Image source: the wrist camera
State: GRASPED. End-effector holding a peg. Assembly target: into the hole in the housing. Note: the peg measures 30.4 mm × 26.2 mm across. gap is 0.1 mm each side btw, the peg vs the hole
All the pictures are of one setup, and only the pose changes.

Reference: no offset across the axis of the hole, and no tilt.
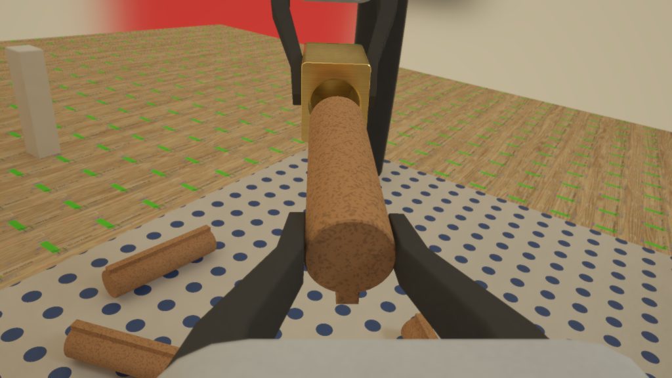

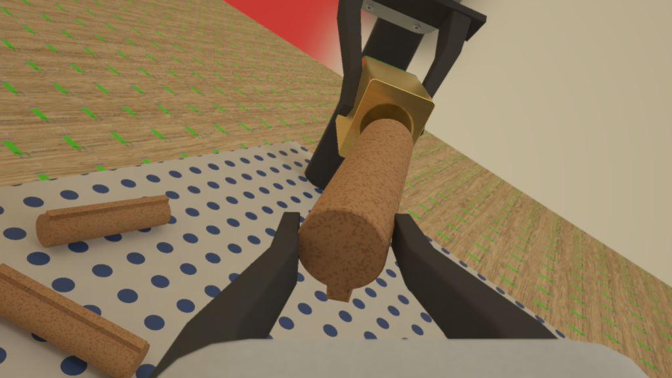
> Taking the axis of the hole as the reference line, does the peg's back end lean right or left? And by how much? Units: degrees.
11.5 degrees left
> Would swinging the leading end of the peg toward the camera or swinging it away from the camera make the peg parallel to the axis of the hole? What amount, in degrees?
11.9 degrees toward
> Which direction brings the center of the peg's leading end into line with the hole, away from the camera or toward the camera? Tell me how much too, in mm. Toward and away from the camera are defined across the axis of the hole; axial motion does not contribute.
2.4 mm toward
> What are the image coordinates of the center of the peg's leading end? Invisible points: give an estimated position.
x=386, y=144
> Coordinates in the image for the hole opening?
x=385, y=129
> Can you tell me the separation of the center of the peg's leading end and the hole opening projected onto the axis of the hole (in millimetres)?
11.7

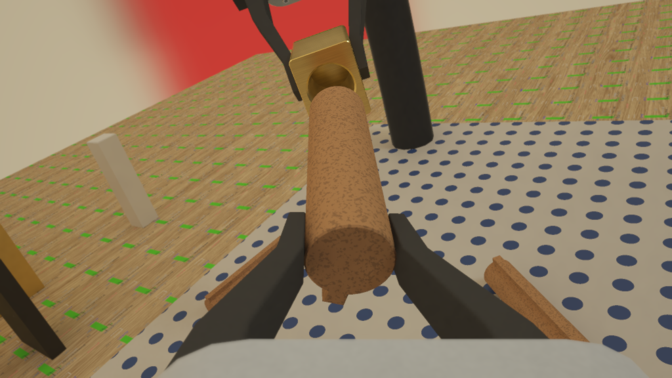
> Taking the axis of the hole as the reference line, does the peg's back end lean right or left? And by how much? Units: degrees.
0.4 degrees left
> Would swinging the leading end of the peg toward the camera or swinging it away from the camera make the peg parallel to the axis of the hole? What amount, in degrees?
3.4 degrees away
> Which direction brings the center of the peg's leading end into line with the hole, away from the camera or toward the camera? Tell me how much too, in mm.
2.2 mm away
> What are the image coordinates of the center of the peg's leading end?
x=337, y=112
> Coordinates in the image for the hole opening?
x=331, y=87
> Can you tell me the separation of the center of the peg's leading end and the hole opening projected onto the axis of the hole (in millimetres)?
46.3
